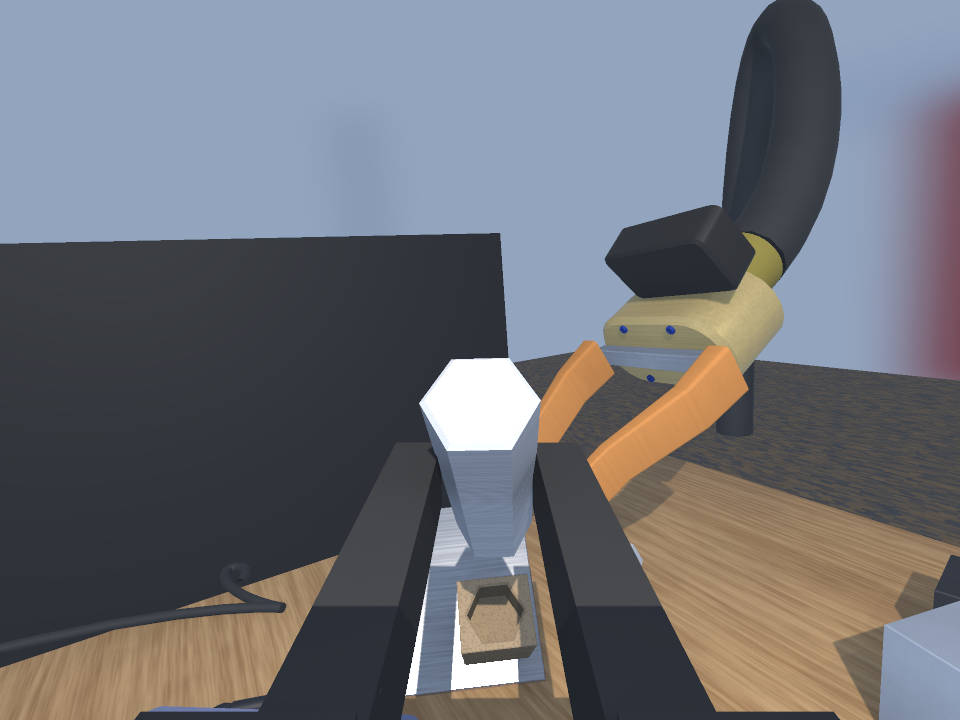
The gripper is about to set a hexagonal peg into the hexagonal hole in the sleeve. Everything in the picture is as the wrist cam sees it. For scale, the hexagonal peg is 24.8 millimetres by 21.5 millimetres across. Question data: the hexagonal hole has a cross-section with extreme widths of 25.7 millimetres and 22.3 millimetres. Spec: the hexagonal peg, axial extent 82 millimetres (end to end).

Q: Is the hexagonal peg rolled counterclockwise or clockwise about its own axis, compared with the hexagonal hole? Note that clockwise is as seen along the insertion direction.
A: clockwise
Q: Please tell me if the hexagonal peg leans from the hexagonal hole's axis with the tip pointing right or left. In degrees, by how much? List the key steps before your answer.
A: Tip at [494, 524]
50 mm back along its center line: [486, 463]
If it were straight, that would be at [496, 462]
The difference has a component of 9.4 px left
At about 3.95 px/mm, that's 9.4 / 3.95 = 2.4 mm
Its tail end leans asin(2.4 / 50) = 3° that way, so its tip points right
=> right, 3°
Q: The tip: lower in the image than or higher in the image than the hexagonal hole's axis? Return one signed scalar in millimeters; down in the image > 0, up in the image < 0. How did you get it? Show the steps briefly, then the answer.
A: Tip at [494, 524], hexagonal hole at [495, 612]
Gap along the axis ≈ 81.3 mm
Pushed straight in, it lands at [492, 579]
Its miss has a component of 32.8 px up in the image
Scale that way ≈ 2.38 px/mm
Offset = 32.8 / 2.38 = 13.8 mm
=> -13.8
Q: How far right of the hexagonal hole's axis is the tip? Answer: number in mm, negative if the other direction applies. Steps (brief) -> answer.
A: Tip at [494, 524], hexagonal hole at [495, 612]
Gap along the axis ≈ 81.3 mm
Pushed straight in, it lands at [492, 579]
Its miss has a component of 3.1 px left
Scale that way ≈ 2.19 px/mm
Offset = 3.1 / 2.19 = 1.4 mm
=> -1.4
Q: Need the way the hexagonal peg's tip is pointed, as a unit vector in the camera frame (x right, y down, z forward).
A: [0.05, 0.57, 0.82]
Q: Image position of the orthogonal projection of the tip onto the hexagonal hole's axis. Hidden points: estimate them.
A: [499, 567]
